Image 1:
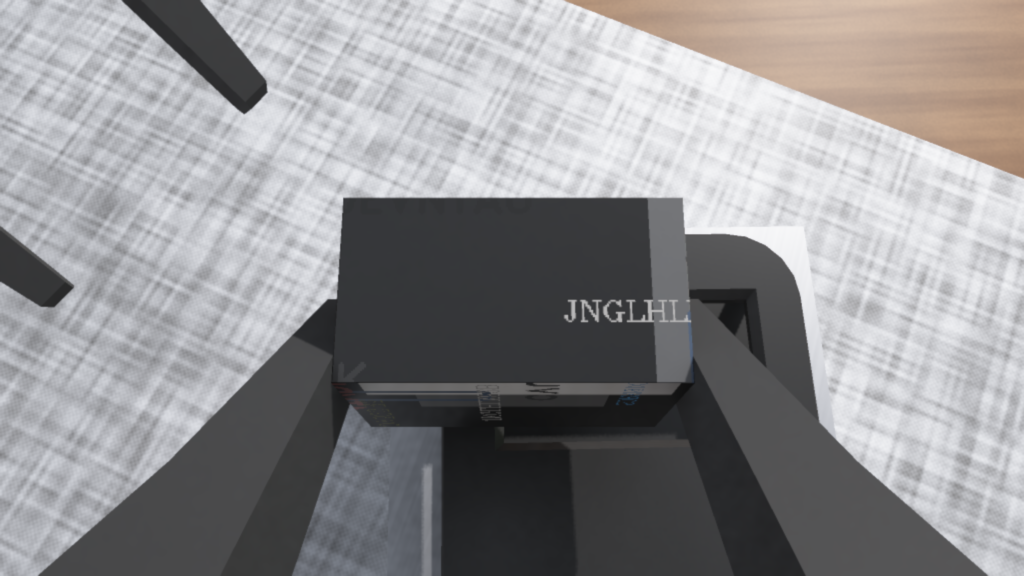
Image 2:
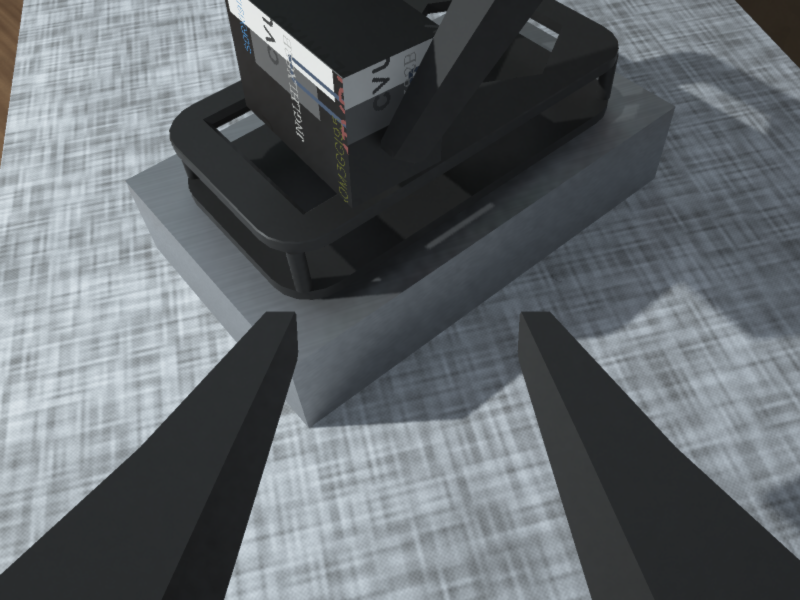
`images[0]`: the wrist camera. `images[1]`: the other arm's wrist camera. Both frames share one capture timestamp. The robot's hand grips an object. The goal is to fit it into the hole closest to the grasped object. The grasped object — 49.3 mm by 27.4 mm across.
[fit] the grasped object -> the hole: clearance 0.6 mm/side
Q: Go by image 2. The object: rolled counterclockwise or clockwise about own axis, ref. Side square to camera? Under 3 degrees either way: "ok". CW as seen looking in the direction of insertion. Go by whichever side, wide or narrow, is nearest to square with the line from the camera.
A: counterclockwise
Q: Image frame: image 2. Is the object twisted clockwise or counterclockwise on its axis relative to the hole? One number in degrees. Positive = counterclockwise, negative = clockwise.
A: -1.4
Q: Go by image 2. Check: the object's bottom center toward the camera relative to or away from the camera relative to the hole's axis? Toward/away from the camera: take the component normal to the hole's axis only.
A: toward
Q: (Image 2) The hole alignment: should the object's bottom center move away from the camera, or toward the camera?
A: away
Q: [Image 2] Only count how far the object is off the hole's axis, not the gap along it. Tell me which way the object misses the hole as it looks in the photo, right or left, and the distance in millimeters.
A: Right, 12.3 millimeters
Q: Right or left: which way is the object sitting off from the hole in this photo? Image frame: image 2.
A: right
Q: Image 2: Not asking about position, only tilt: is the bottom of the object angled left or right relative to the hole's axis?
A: left
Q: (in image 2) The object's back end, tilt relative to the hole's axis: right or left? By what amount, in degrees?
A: right, 3.0 degrees
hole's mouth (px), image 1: x=630, y=366
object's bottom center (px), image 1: x=513, y=350
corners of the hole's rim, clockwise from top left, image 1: x=501, y=300, x=748, y=296, x=766, y=436, x=504, y=441
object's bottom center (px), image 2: x=340, y=132
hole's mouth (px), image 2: x=296, y=138
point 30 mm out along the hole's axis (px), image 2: x=276, y=49
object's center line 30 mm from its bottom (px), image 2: x=331, y=29
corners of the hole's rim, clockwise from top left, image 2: x=210, y=119, x=288, y=79, x=387, y=159, x=305, y=208
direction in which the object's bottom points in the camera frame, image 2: [0.00, 0.61, 0.79]
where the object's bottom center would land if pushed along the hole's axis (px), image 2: x=347, y=178
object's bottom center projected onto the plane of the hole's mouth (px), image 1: x=510, y=374
